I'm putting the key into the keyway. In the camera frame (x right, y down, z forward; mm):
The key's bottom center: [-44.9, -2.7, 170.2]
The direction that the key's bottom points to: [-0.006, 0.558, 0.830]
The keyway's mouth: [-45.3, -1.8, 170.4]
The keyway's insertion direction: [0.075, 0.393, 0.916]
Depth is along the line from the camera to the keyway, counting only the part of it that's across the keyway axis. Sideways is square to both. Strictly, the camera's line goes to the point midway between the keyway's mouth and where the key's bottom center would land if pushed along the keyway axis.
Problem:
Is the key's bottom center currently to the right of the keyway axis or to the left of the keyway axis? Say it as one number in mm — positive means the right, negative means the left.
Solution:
+0.8
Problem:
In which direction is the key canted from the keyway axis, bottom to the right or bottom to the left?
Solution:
Left
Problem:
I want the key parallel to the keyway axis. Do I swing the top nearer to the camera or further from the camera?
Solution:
Nearer
